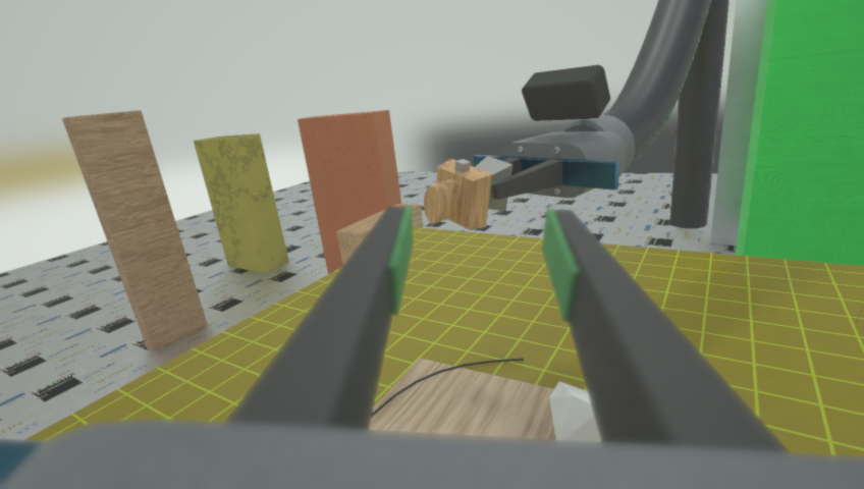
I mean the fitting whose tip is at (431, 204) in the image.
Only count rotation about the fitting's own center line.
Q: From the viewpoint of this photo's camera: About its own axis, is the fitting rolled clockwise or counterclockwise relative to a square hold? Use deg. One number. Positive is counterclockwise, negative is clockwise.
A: -13
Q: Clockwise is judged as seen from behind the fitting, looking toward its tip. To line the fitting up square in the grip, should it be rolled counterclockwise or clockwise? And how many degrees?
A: clockwise, 13°
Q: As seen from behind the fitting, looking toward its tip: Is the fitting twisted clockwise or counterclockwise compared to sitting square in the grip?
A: counterclockwise
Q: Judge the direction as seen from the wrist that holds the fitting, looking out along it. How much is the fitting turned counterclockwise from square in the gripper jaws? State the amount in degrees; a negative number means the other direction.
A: 13
